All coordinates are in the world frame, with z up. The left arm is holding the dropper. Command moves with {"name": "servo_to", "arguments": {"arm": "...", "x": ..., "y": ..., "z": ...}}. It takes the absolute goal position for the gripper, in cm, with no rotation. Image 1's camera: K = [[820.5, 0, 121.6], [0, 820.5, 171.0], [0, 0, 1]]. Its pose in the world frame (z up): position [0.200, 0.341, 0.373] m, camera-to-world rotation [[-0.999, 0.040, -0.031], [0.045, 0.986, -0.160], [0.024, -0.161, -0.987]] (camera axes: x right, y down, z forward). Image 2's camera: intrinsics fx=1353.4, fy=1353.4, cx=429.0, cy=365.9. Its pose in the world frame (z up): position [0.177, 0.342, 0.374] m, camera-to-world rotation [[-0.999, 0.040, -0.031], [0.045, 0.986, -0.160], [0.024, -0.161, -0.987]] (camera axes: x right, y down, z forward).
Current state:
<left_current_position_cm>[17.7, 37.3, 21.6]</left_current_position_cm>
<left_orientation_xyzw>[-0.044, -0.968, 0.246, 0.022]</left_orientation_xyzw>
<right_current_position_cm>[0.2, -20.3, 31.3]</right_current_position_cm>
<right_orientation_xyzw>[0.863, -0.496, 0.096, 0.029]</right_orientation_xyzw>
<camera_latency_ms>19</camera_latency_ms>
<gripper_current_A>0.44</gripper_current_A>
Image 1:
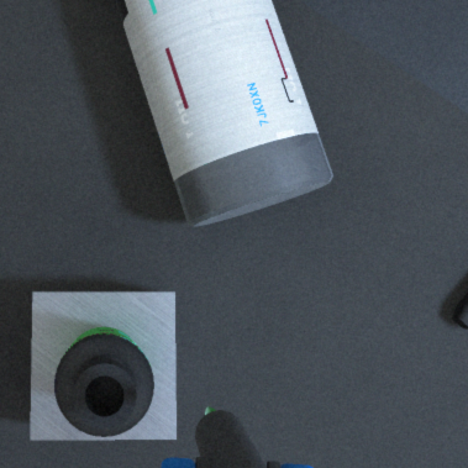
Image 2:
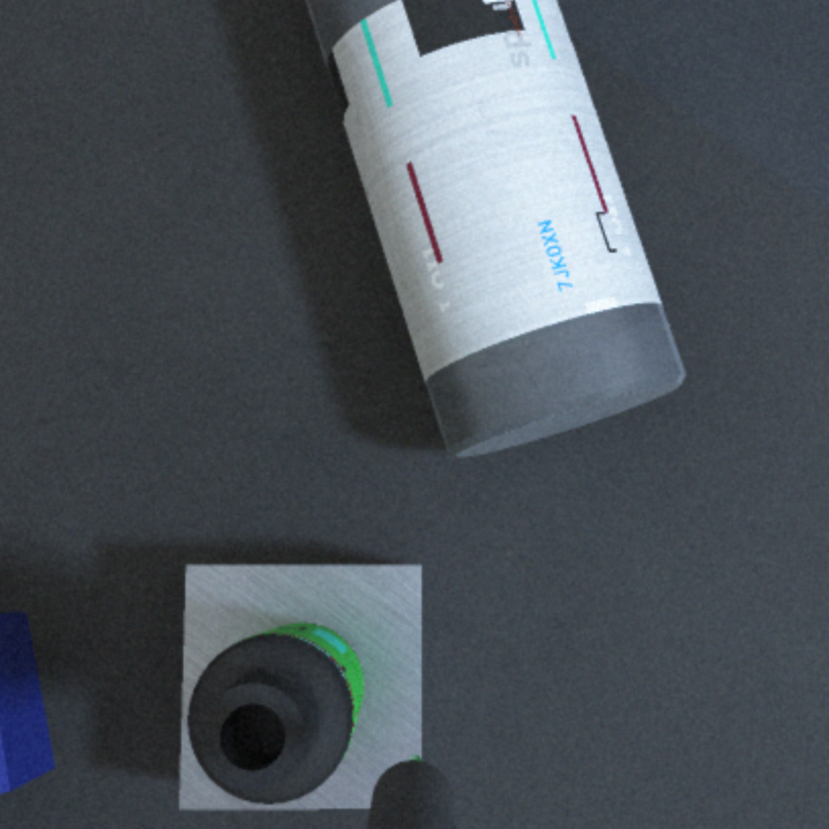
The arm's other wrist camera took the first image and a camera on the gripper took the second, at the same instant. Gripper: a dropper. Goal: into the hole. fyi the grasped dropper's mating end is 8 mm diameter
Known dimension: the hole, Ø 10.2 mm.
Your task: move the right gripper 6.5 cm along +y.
{"name": "servo_to", "arguments": {"arm": "right", "x": 0.2, "y": -13.8, "z": 31.3}}
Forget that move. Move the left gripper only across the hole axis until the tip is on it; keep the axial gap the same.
{"name": "servo_to", "arguments": {"arm": "left", "x": 20.2, "y": 37.0, "z": 21.6}}
